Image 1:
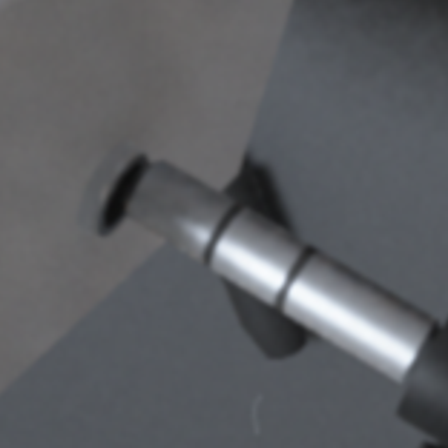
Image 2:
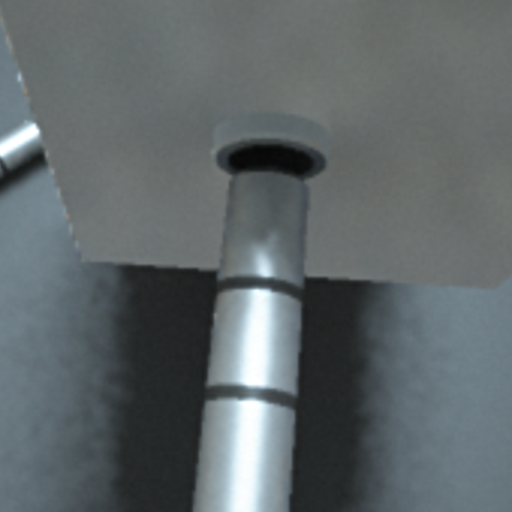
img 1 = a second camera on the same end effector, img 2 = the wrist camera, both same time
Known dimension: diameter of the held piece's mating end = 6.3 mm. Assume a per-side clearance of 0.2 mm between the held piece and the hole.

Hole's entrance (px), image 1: (122, 195)
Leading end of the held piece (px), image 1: (138, 184)
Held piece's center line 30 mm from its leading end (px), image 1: (429, 356)
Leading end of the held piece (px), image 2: (269, 176)
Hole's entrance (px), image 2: (270, 161)
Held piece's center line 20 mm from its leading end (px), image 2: (246, 447)
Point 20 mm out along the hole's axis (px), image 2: (258, 440)
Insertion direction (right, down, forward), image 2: [0.06, -0.87, 0.48]
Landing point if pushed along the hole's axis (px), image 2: (270, 173)
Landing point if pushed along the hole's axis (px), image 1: (136, 182)
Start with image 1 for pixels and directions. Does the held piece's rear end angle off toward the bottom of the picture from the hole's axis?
Yes
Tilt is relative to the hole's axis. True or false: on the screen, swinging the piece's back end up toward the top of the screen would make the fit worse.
False
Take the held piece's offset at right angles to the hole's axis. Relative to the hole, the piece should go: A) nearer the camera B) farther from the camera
A
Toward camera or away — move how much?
1.8 mm toward the camera.
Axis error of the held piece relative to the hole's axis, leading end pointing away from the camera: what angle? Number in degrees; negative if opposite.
-1
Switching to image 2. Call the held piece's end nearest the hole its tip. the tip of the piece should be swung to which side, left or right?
left
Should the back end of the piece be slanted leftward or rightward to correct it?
It should be slanted rightward.
